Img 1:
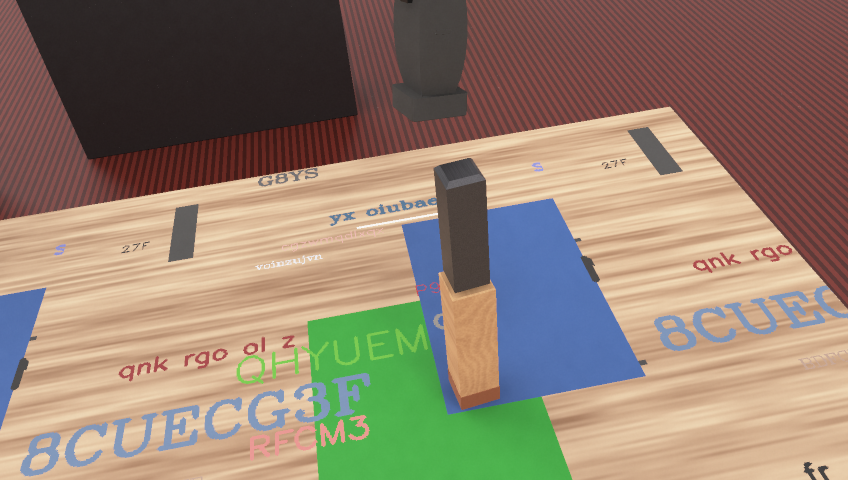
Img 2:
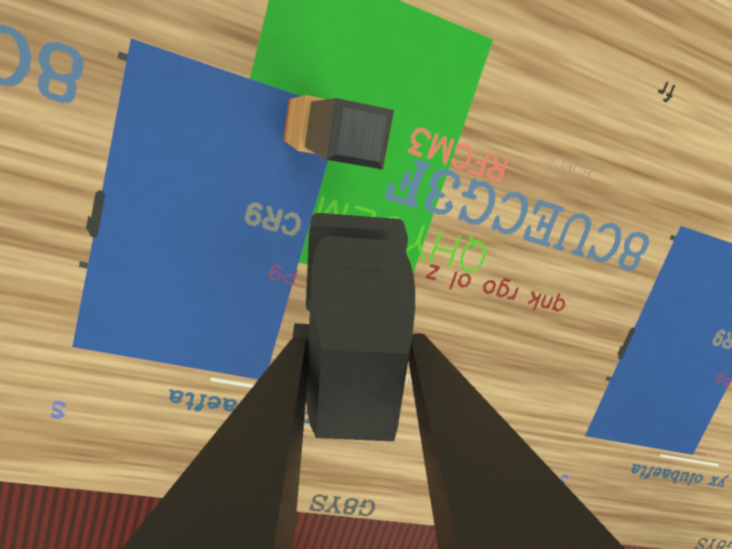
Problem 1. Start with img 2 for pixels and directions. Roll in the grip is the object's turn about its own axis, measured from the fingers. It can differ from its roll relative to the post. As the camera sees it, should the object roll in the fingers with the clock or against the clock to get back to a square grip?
against the clock
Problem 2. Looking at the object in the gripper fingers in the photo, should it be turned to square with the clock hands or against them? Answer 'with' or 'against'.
against
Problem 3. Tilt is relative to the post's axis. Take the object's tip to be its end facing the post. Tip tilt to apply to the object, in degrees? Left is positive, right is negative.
+10°
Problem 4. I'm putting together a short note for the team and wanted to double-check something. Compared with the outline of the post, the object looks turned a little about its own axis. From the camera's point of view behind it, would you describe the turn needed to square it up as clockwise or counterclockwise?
Clockwise
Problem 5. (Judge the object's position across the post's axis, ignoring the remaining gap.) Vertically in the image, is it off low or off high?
Low
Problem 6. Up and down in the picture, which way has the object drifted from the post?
Down
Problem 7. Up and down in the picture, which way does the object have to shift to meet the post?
Up
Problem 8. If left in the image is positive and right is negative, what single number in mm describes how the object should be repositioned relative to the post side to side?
-4.0 mm
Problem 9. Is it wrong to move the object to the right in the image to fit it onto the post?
No
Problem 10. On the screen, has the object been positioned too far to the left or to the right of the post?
It has been positioned too far to the left.
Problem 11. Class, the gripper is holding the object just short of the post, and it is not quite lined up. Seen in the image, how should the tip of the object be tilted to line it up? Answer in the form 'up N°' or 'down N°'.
down 9°
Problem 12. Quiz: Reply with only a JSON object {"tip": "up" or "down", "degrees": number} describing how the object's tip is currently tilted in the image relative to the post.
{"tip": "up", "degrees": 9}
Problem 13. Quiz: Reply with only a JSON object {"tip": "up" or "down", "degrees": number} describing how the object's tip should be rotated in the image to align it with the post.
{"tip": "down", "degrees": 9}
